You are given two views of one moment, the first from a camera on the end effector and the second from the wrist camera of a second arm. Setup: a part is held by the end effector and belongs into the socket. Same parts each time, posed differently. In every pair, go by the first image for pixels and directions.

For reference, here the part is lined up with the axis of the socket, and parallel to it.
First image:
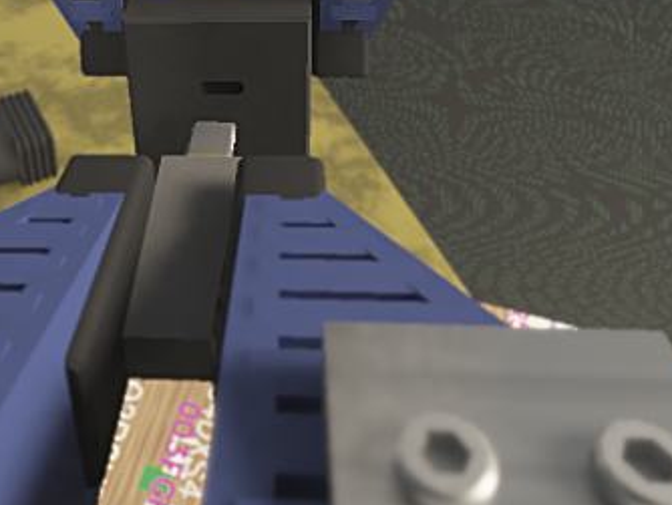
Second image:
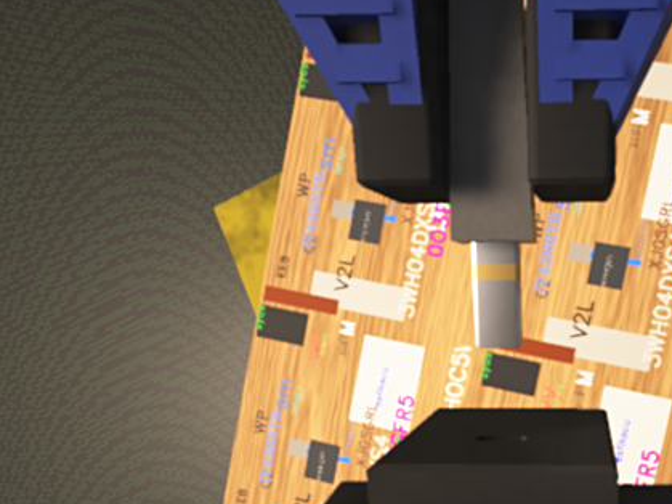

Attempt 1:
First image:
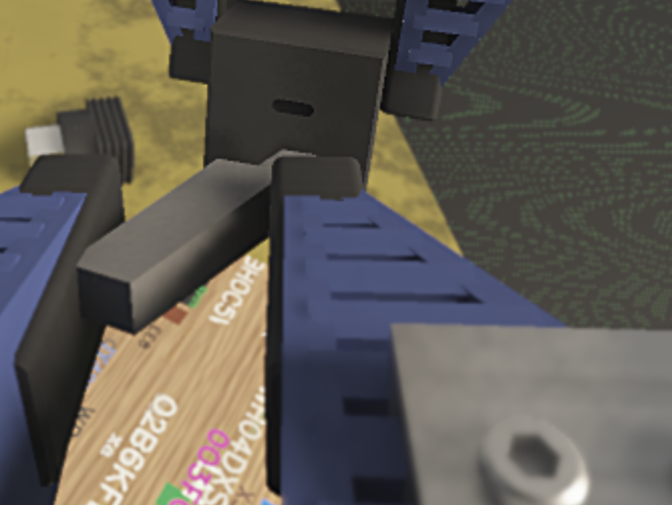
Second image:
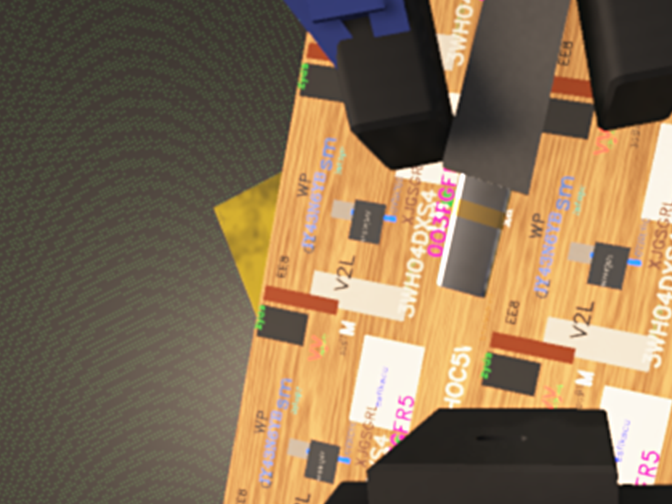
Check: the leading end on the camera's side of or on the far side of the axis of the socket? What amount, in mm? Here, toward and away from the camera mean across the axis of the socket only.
2.4 mm to the camera's side
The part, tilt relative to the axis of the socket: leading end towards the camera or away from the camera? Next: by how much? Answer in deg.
1.1 degrees away
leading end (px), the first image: [298, 157]

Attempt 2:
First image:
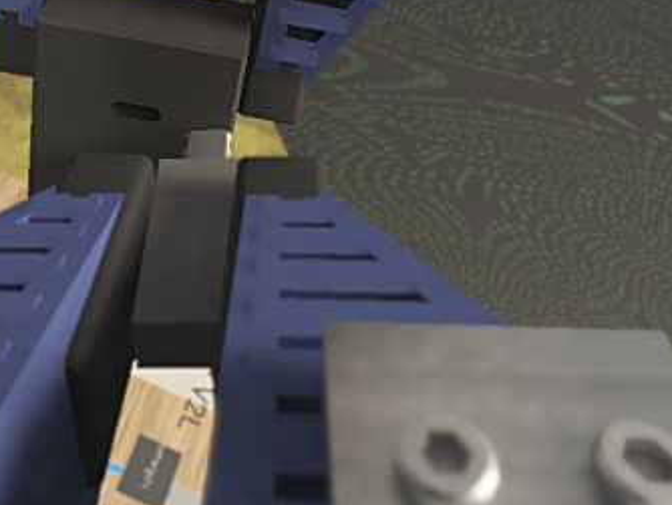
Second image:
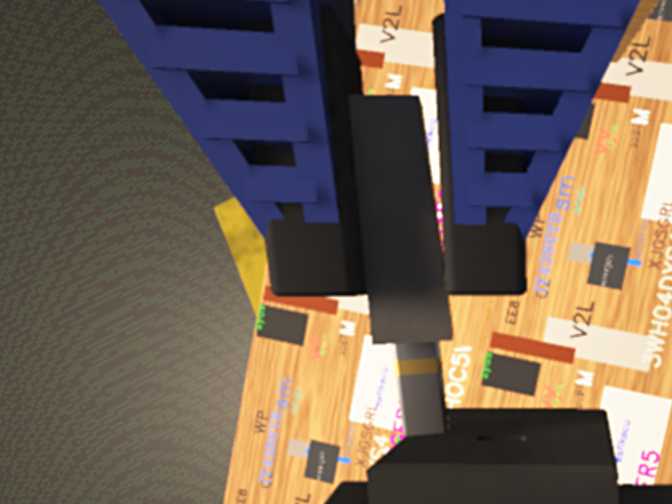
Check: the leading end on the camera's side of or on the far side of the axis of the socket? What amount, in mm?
0.0 mm
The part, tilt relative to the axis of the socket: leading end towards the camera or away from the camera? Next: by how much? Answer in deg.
4.6 degrees away
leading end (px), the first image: [208, 134]

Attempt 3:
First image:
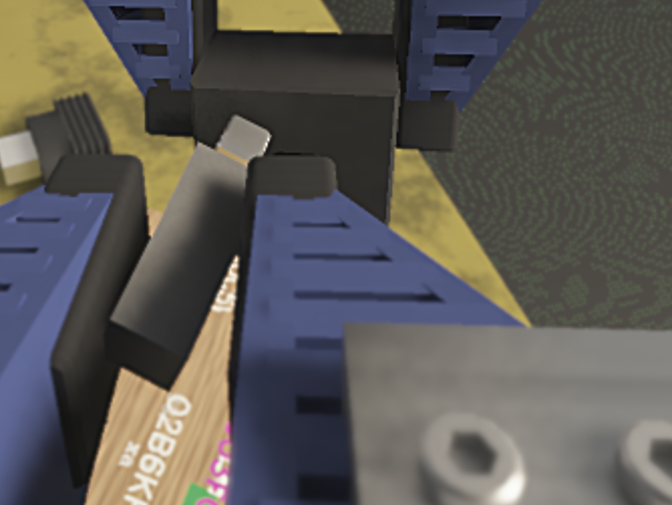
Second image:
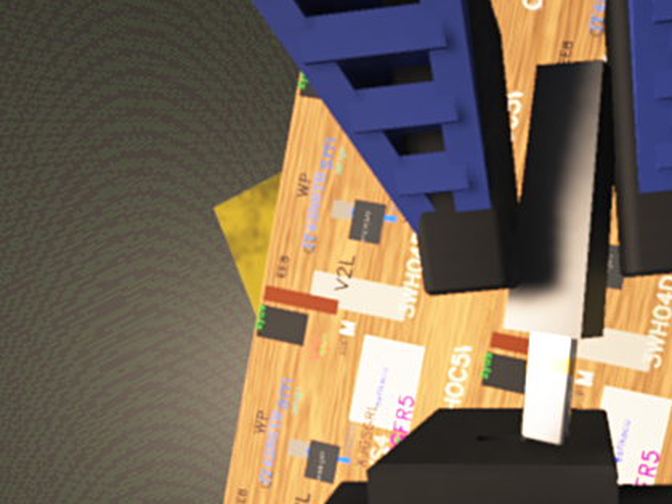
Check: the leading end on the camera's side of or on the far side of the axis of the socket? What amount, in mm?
4.3 mm to the camera's side
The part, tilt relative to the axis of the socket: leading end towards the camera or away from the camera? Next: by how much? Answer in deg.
1.3 degrees towards
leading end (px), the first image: [250, 127]
